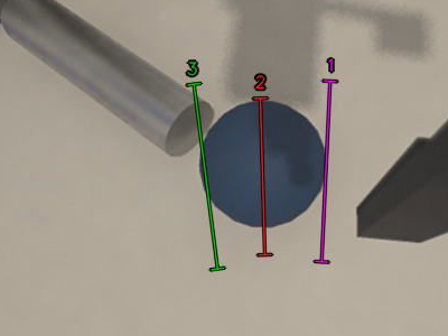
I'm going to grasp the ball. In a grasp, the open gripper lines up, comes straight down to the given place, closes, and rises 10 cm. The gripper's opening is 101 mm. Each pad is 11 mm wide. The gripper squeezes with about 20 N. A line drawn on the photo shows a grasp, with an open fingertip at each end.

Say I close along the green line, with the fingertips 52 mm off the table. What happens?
It slips out as the fingers close.
